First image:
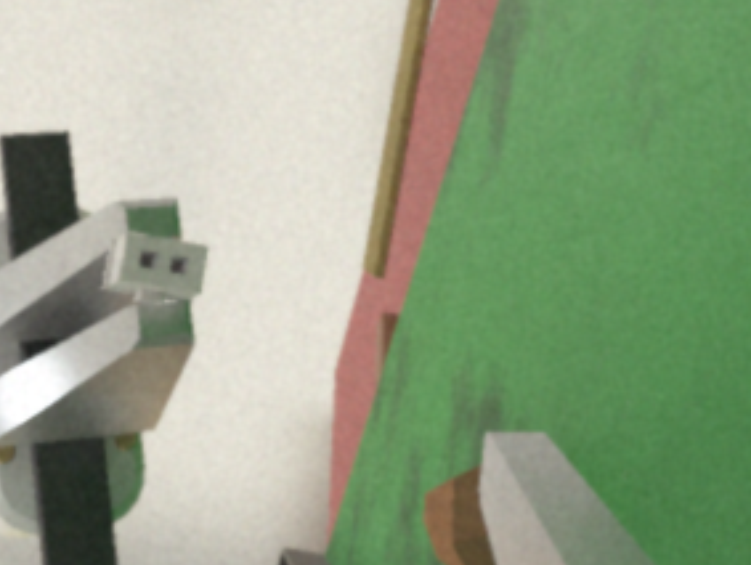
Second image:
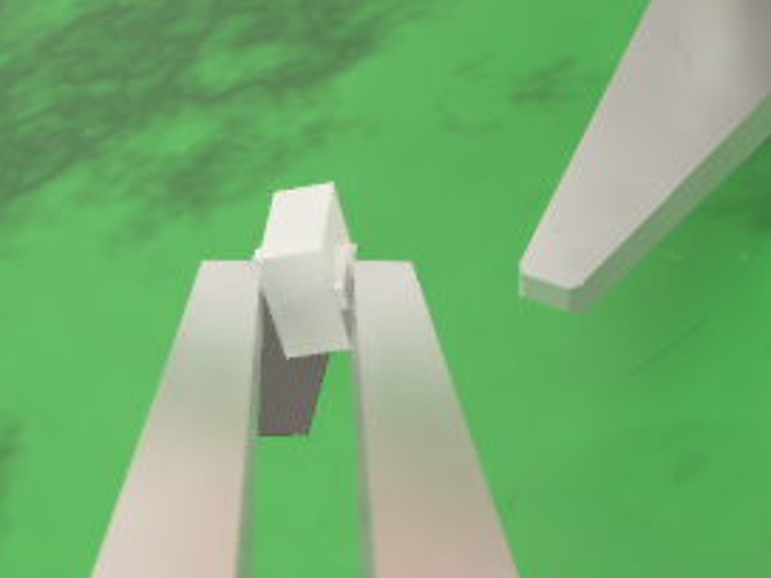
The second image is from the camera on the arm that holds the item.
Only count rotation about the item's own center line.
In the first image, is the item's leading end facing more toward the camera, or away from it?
toward
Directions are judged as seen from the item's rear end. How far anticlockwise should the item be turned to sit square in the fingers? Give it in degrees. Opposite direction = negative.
-15
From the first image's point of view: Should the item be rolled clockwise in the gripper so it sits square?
no
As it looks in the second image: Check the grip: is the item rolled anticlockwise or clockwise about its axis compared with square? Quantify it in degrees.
anticlockwise, 15°
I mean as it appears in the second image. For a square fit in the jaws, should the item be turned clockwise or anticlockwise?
clockwise
